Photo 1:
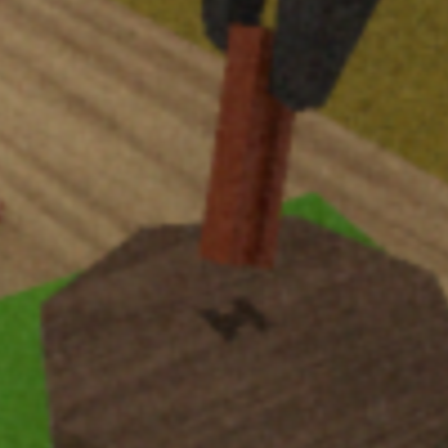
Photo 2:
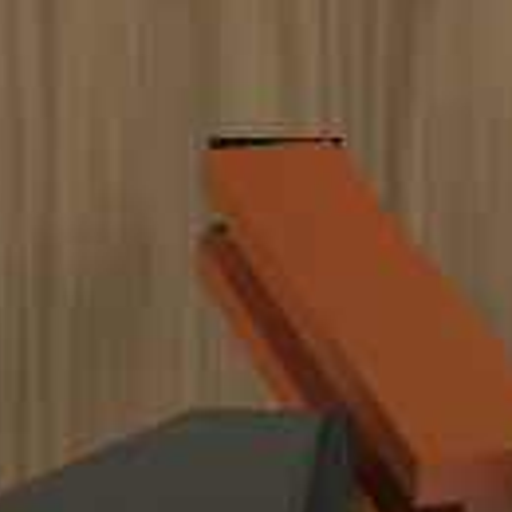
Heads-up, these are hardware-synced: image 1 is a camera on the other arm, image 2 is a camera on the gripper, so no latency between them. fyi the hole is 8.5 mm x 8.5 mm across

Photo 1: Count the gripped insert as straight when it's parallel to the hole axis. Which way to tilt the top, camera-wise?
Toward the camera.
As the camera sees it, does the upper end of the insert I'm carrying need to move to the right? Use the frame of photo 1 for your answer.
No
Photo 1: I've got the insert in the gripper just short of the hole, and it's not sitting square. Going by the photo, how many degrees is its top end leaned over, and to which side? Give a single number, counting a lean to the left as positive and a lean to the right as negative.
-5°
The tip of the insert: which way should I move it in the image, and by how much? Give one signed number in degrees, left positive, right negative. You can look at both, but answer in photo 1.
-5°
